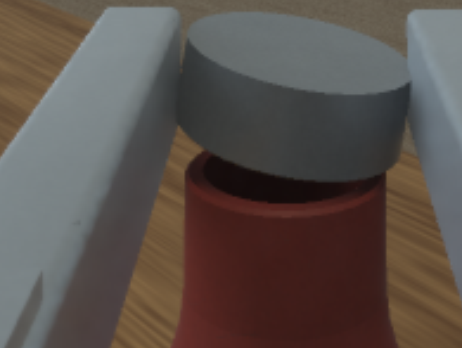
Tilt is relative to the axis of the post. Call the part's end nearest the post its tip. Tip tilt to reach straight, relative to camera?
1.7° toward the camera.
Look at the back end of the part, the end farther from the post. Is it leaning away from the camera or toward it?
Toward it
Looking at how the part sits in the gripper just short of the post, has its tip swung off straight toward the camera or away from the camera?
Its tip has swung 1.7° away from the camera.
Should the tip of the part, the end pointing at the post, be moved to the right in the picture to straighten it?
Yes
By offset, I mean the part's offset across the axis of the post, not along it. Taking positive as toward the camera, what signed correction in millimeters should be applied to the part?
+4.1 mm
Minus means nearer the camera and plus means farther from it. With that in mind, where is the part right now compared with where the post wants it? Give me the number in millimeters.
+4.1 mm
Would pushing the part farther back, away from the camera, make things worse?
Yes
